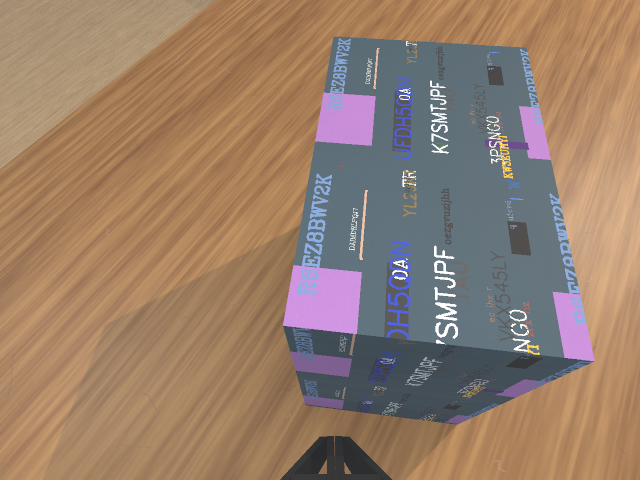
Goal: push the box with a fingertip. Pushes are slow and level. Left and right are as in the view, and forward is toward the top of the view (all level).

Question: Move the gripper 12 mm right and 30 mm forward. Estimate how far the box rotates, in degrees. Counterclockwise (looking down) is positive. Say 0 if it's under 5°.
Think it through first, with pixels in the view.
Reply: The push goes from (334, 447) to (379, 320).
In the view, it goes mostly up.
The center of mass is at (401, 249). Projected to the push's height, it's at (409, 223).
The push's line passes through the center of mass.
Pushing up, through the center of mass, slides it with almost no turn.
Answer: 0
